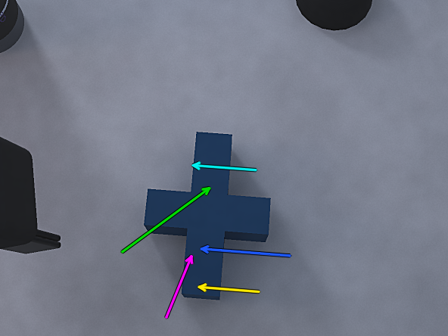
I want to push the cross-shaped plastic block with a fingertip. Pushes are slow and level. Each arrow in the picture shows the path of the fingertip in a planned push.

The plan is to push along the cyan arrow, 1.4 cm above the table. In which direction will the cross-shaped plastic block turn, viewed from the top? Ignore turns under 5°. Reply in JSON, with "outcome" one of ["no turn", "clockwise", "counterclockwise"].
{"outcome": "counterclockwise"}
